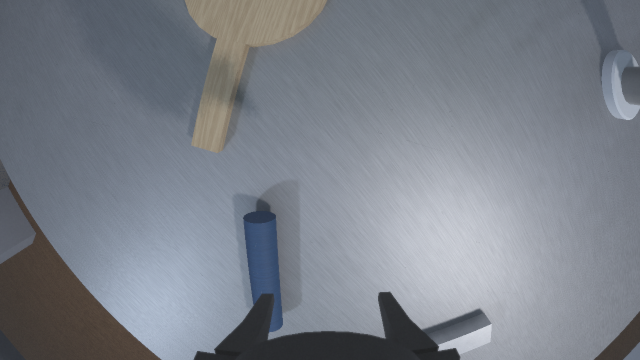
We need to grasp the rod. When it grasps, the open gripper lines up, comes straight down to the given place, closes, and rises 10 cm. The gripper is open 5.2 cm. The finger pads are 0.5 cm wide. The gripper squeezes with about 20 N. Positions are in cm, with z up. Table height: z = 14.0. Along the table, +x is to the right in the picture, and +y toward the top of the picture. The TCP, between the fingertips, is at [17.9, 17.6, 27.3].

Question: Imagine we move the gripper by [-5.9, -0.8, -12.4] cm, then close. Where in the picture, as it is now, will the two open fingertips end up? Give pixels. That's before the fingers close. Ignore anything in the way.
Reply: [232, 215] and [288, 216]

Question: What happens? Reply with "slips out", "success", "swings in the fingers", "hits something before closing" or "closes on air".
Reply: success
